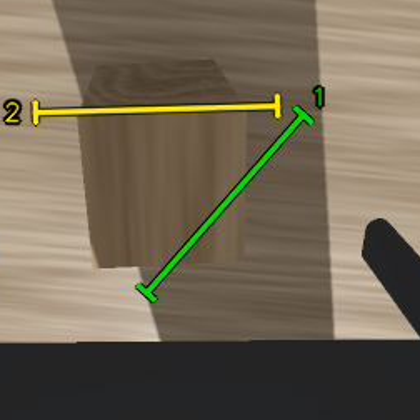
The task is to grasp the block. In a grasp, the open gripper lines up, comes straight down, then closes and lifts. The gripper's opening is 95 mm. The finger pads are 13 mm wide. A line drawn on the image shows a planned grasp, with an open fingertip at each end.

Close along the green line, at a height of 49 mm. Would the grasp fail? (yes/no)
yes
